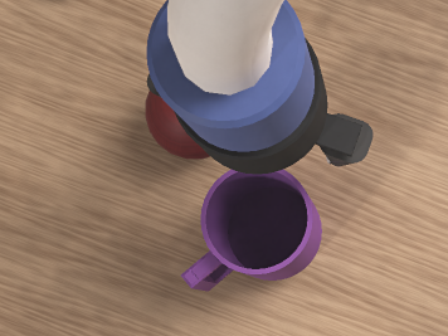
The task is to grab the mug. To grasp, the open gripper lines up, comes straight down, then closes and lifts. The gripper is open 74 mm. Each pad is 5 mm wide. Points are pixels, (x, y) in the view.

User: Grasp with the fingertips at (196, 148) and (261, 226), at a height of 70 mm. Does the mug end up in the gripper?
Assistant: Yes
